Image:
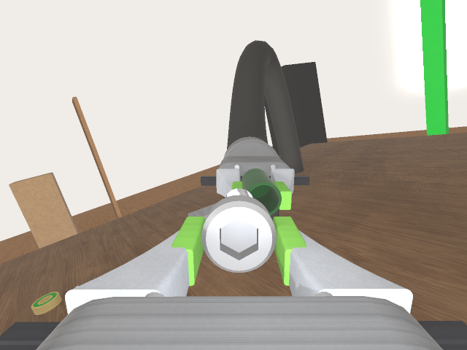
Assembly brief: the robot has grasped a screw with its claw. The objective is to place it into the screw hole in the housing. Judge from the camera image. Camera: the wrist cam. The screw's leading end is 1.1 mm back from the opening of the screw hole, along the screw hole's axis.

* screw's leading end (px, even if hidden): x=239, y=202
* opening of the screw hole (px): x=263, y=199
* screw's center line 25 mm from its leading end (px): x=239, y=212
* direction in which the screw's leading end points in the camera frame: [0.00, -0.14, 0.99]
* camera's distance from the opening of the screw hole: 16.9 cm
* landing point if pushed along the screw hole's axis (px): x=238, y=201
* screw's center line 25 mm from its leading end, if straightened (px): x=241, y=216
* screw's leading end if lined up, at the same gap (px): x=263, y=200
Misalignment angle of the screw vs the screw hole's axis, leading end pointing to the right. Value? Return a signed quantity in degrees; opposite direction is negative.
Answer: 1
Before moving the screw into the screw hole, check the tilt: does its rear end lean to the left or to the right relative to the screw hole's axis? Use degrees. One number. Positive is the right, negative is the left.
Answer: -1
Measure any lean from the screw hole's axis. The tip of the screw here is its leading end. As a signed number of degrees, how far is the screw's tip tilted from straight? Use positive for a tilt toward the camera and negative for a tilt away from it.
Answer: -6°
